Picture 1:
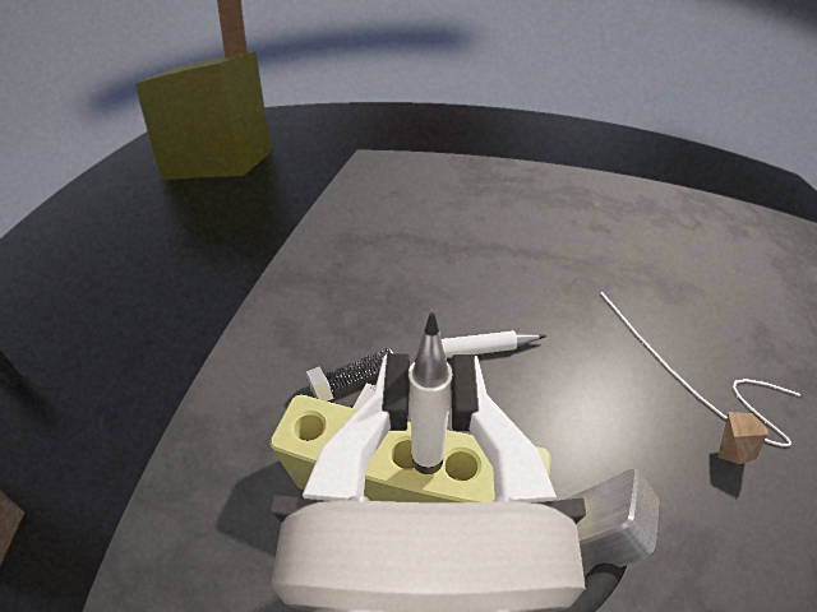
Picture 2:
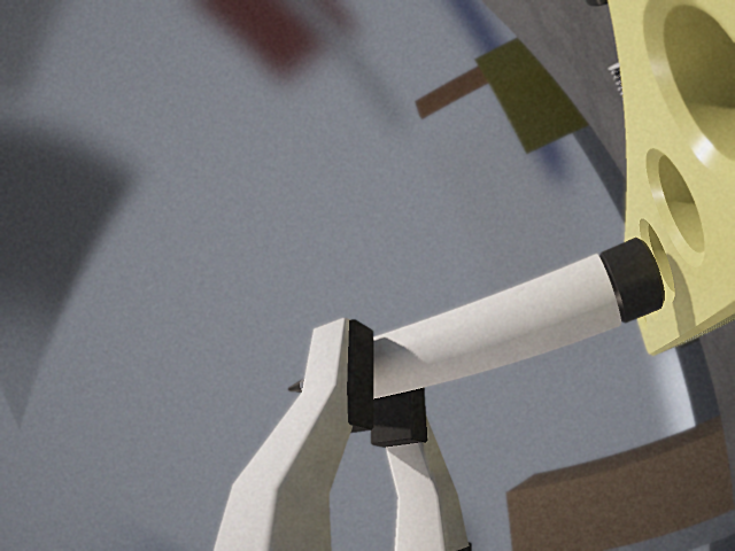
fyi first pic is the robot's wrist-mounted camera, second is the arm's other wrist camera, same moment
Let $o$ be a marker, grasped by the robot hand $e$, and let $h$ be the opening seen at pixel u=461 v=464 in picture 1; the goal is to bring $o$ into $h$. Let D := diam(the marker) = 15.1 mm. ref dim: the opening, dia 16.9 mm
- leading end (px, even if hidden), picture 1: (427, 461)
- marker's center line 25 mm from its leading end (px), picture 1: (428, 437)
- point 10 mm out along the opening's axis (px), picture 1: (463, 456)
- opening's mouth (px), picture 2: (674, 207)
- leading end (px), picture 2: (652, 271)
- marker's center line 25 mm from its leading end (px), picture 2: (542, 315)
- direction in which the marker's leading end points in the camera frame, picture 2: [0.80, -0.36, -0.48]
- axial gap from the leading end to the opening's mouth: 0.47 cm
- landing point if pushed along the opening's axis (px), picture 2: (671, 262)
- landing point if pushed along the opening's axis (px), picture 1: (427, 465)

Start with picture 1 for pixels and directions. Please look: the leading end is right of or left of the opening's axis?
left

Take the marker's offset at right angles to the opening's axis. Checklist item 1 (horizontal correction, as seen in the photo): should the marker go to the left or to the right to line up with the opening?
Right

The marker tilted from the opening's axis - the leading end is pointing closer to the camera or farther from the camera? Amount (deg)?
0°
